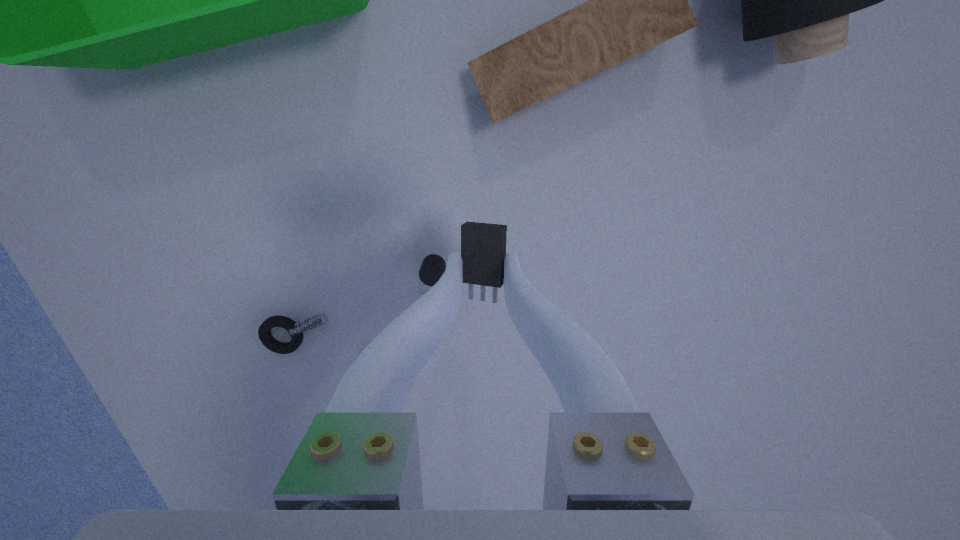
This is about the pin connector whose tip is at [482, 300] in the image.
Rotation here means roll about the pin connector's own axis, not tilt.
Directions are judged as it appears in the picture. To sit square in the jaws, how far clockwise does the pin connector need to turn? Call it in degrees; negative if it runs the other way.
-18
